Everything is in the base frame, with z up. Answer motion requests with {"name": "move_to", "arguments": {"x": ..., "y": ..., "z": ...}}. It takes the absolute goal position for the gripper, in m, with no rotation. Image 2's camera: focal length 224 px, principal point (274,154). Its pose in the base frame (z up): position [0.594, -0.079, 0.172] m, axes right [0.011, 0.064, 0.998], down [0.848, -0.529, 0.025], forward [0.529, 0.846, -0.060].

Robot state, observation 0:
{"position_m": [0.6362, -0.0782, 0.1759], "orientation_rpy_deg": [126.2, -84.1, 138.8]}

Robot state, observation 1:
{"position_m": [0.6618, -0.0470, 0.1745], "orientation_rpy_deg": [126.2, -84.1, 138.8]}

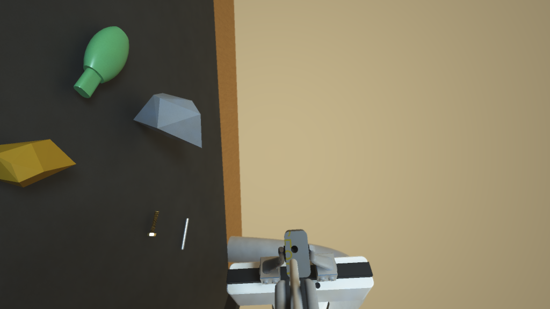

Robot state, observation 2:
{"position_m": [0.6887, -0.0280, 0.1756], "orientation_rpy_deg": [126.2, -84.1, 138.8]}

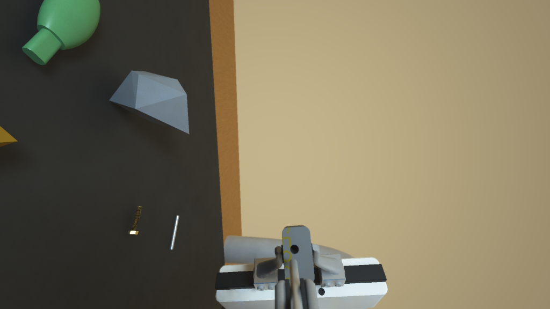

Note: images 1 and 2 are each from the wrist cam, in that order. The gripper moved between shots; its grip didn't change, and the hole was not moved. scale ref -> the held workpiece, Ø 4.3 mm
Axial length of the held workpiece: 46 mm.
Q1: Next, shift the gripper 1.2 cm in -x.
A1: {"name": "move_to", "arguments": {"x": 0.6767, "y": -0.0280, "z": 0.1756}}

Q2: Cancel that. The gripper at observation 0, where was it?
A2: [0.6362, -0.0782, 0.1759]
